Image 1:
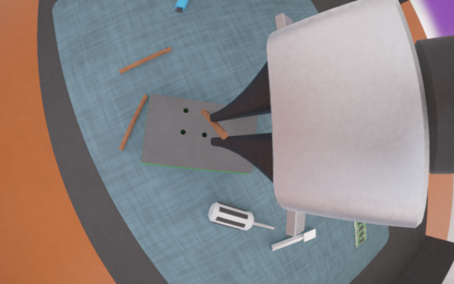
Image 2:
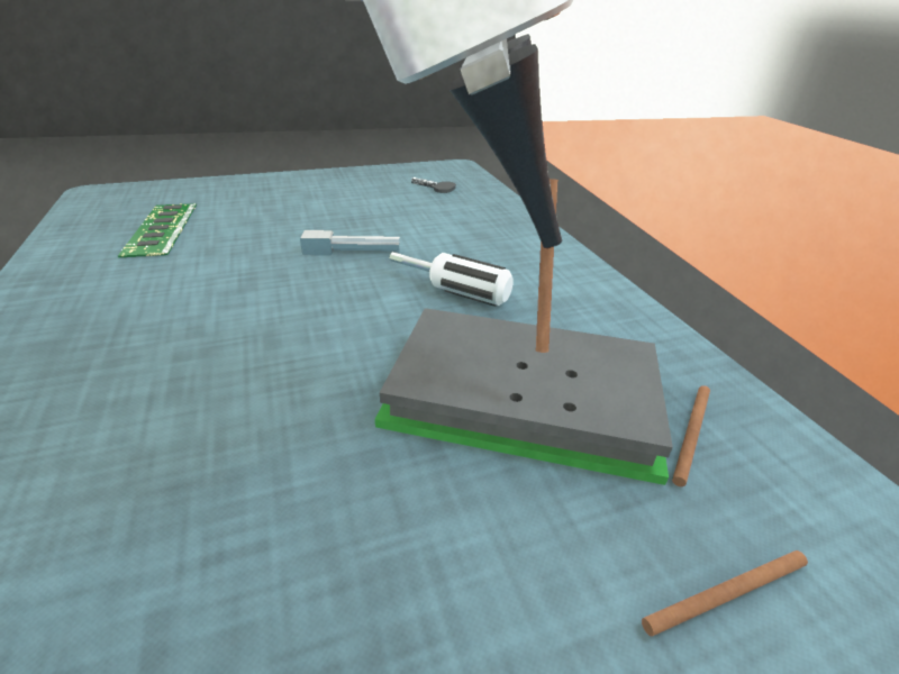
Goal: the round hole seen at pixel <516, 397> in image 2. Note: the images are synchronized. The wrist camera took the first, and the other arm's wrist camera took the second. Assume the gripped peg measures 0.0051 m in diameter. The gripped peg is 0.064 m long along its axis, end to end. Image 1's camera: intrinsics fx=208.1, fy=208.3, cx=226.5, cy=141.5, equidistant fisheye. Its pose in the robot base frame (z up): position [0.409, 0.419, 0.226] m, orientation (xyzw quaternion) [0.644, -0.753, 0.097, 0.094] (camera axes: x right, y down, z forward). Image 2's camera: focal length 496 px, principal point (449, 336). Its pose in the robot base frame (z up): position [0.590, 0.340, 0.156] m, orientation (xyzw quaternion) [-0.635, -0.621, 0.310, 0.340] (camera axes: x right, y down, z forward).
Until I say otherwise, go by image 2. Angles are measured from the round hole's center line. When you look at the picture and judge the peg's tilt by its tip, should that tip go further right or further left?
The tip should go further left.
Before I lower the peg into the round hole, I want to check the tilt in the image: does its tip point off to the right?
Yes
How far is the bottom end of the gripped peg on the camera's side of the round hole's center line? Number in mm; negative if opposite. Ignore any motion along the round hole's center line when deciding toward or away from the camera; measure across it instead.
-3.0
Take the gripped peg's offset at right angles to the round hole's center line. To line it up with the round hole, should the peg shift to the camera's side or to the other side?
the camera's side
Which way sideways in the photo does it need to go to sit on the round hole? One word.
left
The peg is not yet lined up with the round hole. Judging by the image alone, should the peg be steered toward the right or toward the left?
Toward the left
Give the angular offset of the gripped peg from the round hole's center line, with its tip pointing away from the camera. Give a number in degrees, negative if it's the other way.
-22
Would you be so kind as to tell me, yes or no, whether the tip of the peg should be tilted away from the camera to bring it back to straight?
Yes
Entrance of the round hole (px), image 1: (207, 113)
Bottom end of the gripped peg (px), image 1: (203, 111)
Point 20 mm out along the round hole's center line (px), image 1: (210, 110)
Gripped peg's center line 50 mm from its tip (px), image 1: (218, 128)
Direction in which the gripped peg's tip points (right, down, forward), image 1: [-0.31, -0.36, 0.88]
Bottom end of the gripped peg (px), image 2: (542, 351)
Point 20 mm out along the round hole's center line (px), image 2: (521, 359)
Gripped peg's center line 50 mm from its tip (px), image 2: (548, 219)
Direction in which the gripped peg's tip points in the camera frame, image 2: [-0.01, 0.98, 0.21]
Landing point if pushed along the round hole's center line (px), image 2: (534, 395)
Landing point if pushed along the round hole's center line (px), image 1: (199, 115)
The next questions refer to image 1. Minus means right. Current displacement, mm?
7.7 mm
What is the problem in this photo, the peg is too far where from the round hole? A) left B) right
A
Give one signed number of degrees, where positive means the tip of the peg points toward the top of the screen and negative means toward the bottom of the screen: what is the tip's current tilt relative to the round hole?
23
